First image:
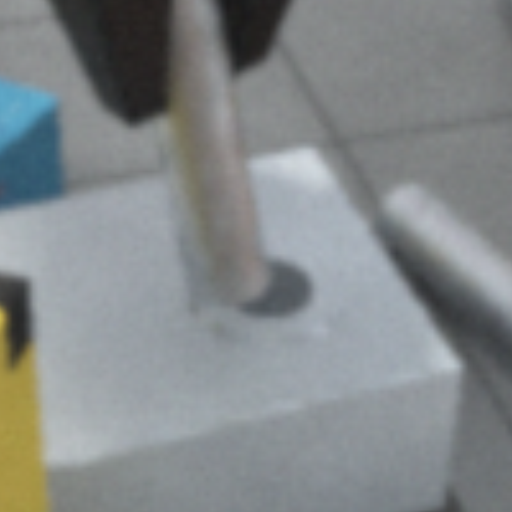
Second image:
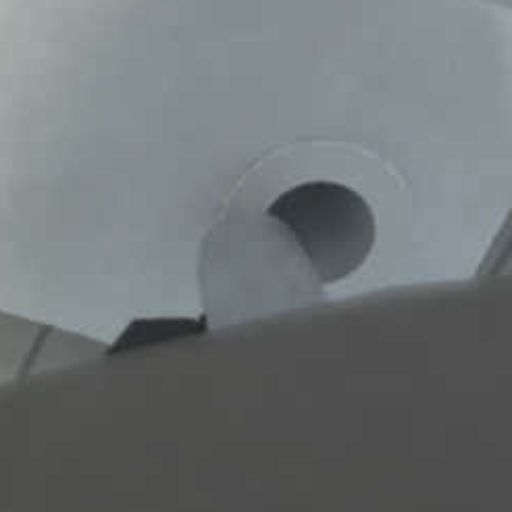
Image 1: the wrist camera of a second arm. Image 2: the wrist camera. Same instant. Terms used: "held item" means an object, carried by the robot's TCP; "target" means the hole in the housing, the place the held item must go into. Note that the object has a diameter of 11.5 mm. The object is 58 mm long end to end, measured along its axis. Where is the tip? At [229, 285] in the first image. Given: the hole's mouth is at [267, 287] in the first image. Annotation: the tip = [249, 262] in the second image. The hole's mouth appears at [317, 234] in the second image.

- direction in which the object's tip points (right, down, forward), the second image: [0.00, -0.16, 0.99]
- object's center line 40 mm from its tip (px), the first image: [175, 15]

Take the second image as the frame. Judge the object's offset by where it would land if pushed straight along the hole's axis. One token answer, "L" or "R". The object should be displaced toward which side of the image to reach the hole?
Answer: R
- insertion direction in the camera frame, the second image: [-0.03, -0.41, 0.91]
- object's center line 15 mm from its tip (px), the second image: [262, 301]
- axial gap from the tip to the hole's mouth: 5.3 mm
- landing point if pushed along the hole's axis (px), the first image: [228, 314]
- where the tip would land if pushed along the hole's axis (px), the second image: [244, 240]
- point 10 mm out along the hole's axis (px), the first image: [270, 232]
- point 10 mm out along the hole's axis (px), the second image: [332, 278]

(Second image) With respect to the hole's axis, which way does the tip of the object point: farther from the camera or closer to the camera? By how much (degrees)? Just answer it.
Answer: farther, 15 degrees
